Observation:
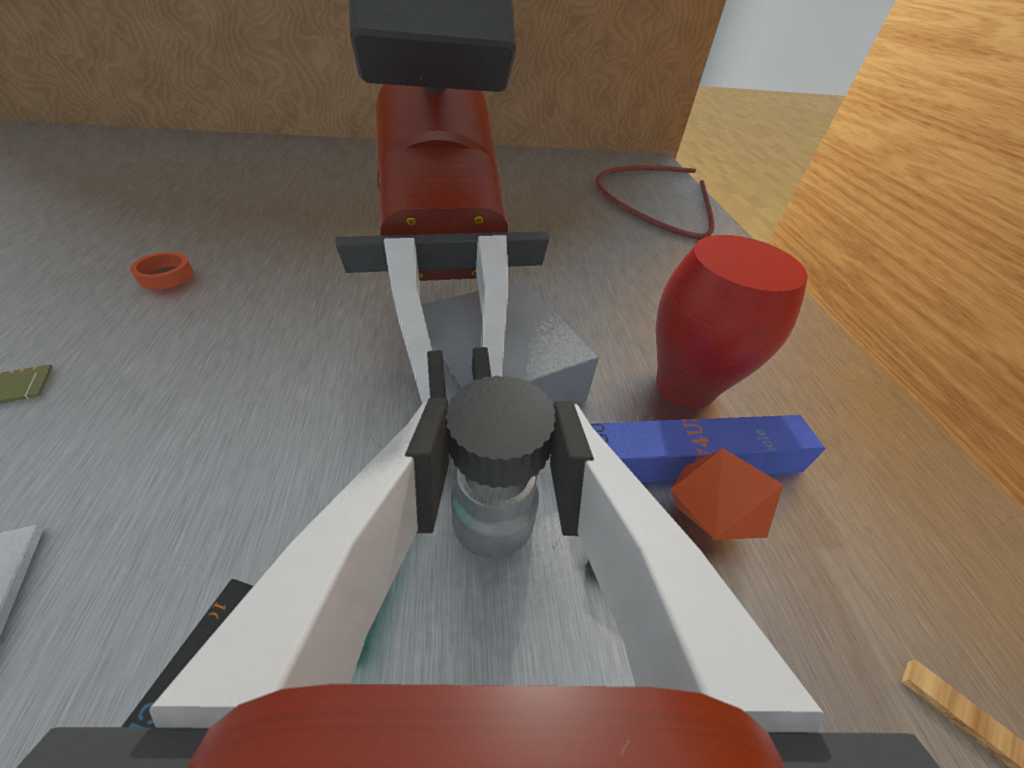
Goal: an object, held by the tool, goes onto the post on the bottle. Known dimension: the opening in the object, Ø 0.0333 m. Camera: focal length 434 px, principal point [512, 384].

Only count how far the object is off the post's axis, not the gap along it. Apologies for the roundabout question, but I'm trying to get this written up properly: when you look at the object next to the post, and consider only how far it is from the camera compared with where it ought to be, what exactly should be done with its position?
Move it farther from the camera
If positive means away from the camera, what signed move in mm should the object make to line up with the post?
+1 mm
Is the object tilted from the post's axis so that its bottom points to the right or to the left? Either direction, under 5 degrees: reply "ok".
ok
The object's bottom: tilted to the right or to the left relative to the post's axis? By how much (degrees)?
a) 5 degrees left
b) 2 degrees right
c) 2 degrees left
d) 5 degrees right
b
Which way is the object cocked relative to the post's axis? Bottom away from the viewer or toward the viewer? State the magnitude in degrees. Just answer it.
0 degrees
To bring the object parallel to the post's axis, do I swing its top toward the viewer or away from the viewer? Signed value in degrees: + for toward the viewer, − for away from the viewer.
0
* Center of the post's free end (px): [497, 471]
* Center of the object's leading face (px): [500, 443]
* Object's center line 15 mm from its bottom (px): [500, 416]
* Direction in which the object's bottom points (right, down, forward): [-0.03, 0.70, 0.71]
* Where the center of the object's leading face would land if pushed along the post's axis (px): [497, 473]
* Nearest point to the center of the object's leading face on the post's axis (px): [500, 440]
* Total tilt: 2 degrees
